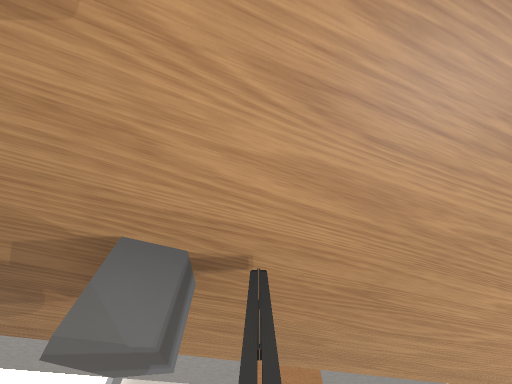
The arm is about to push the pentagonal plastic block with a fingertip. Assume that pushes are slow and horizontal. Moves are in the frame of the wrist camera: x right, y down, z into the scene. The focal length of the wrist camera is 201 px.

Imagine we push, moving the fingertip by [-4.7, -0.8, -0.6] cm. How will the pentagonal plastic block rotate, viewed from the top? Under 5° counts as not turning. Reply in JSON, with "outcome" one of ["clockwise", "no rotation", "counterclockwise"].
{"outcome": "counterclockwise"}

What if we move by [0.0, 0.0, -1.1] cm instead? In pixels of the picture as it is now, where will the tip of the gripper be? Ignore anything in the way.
[258, 284]

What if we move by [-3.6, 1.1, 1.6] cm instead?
[201, 281]
